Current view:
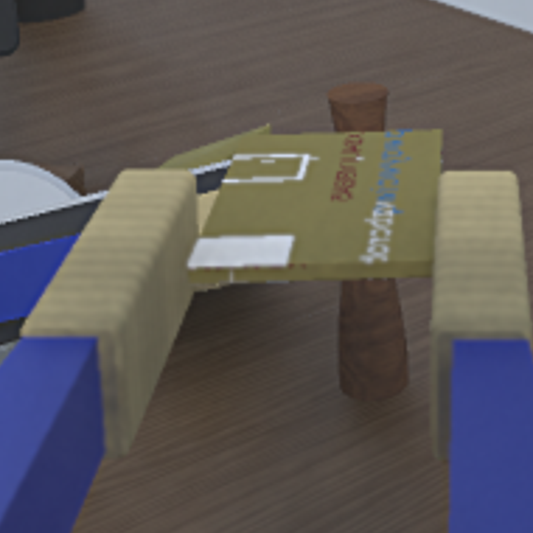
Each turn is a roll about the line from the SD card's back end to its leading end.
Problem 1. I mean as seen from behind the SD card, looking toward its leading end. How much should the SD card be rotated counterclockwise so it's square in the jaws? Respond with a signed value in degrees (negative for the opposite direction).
-2
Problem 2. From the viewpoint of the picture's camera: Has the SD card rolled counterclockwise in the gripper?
Yes
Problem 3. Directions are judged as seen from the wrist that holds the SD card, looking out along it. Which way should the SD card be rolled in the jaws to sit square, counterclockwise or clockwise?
Clockwise
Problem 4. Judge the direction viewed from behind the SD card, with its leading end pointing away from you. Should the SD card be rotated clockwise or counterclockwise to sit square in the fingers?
Clockwise
